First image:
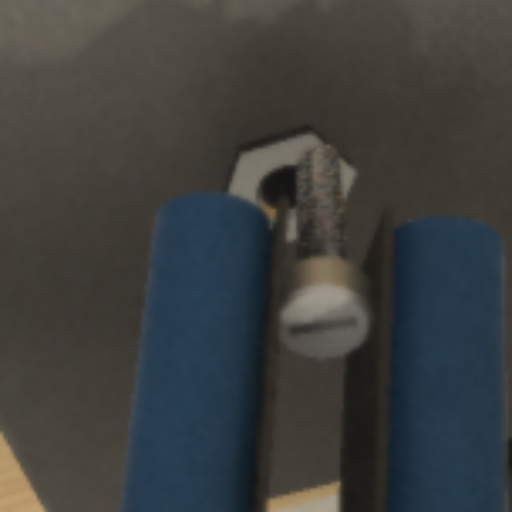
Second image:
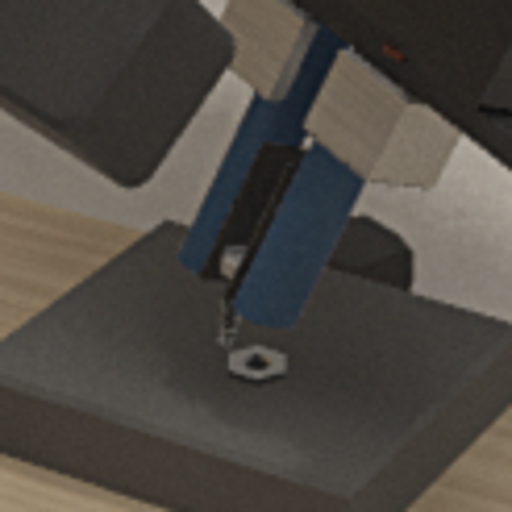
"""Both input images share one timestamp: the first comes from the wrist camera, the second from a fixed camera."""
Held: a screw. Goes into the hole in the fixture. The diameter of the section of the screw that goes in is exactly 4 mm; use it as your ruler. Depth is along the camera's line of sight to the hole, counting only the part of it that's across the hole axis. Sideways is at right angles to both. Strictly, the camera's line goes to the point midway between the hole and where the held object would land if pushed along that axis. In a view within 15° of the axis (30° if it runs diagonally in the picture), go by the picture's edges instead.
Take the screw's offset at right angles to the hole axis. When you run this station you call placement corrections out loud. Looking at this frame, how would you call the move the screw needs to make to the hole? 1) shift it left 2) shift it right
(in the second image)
2
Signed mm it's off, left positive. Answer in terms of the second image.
6.7 mm
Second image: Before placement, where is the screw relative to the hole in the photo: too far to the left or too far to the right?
It's too far to the left.
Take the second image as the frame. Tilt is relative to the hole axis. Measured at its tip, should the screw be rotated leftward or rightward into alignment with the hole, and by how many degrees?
Rightward, 9°
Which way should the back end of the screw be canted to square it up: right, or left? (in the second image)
It should be canted left.
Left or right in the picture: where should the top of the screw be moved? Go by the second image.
Left
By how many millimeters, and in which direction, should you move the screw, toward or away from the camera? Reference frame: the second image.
5.5 mm away from the camera
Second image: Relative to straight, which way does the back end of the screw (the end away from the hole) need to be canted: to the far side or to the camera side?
Far side
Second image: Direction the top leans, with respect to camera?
Toward the camera.
